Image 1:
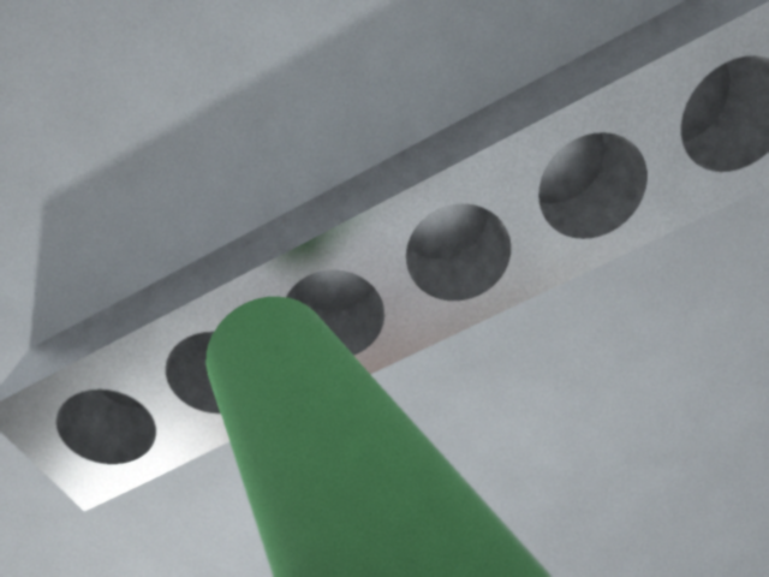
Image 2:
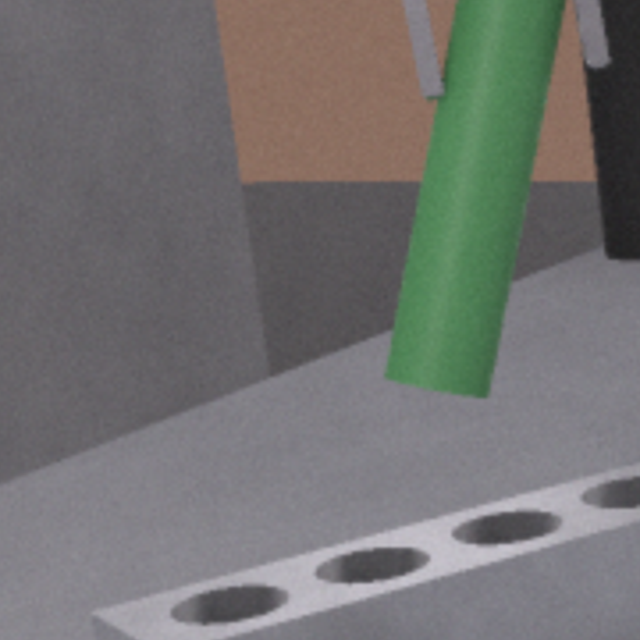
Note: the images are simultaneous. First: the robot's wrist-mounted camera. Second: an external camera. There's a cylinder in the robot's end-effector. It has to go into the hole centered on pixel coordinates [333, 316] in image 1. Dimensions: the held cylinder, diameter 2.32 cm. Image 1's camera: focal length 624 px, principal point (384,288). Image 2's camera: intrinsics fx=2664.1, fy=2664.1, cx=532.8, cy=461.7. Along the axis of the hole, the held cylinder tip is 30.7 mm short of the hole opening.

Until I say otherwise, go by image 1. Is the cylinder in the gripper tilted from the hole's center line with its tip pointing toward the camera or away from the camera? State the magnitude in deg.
away, 12°

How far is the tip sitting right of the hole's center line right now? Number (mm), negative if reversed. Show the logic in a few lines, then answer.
Tip at (270,355), hole at (333,316)
Gap along the axis ≈ 30.7 mm
Pushed straight in, it lands at (282,282)
Its miss has a component of 53.8 px left
Scale that way ≈ 4.3 px/mm
Offset = 53.8 / 4.3 = 12.5 mm
=> -12.5

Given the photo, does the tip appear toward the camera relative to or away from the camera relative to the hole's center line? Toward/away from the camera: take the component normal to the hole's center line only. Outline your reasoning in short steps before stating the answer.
Image 1: tip at (270,355), hole at (333,316)
Image 2: tip at (436,387), hole at (507,527)
Let g be the gap along the axis, d the offset away from image 1's camera, and s the offset to the right in image 1
s ≈ -12.5 mm
In image 1 it looks 7.3 mm out along the axis: 0.49 g + 0.87 d + 0.07 s = 7.3
In image 2 it looks 32.1 mm out along the axis: 0.96 g - 0.28 d - 0.03 s = 32.1
Solving: g = 30.7 mm, d = -7.9 mm
=> toward

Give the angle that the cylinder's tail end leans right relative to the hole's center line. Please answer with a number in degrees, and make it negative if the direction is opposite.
+17
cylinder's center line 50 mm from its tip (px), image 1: (363,516)
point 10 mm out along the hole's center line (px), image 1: (333,338)
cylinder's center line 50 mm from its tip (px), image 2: (480,160)
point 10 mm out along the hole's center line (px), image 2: (501,483)
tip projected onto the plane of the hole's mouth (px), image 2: (454,521)

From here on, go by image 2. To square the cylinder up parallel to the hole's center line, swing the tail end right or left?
left

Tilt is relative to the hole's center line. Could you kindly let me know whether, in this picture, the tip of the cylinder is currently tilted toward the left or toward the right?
The tip is tilted toward the left.
